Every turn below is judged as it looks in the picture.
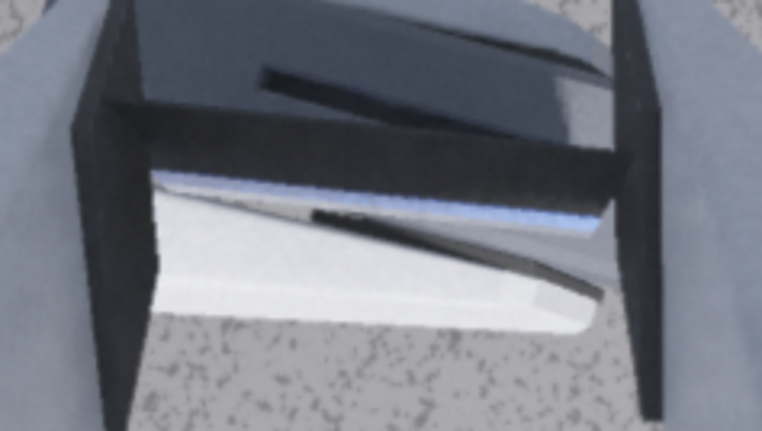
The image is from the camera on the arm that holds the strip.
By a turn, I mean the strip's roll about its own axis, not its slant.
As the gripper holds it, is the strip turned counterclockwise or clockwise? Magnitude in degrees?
clockwise, 8.1°

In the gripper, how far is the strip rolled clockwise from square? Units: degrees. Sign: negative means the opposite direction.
8.1
